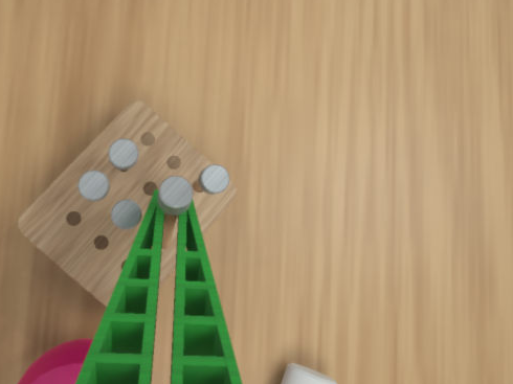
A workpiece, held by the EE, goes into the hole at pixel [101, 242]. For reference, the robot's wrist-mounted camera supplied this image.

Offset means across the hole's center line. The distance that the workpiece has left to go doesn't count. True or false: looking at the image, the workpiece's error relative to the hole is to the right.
True

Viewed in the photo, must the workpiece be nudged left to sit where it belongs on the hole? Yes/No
Yes

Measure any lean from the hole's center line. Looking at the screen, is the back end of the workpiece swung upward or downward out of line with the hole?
upward

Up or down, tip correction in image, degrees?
Up 18°

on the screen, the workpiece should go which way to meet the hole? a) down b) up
b

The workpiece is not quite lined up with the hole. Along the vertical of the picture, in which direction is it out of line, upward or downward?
Downward

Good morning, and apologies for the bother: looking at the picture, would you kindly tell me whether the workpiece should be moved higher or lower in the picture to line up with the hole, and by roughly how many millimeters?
Higher, by 0.6 mm
